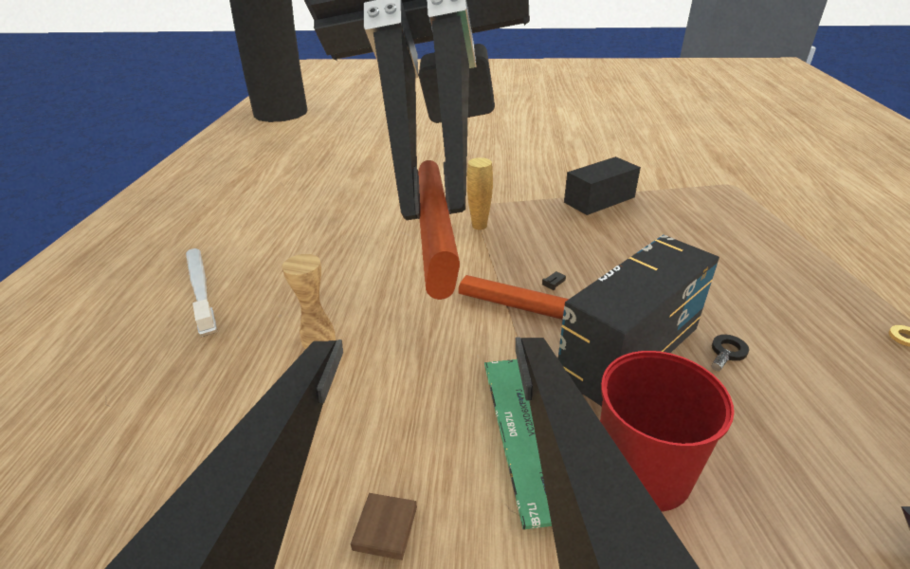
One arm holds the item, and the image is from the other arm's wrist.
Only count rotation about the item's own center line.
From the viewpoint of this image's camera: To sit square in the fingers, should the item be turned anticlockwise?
Yes

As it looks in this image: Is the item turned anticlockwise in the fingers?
No

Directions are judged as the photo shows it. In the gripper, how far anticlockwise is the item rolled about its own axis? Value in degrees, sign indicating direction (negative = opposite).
-21
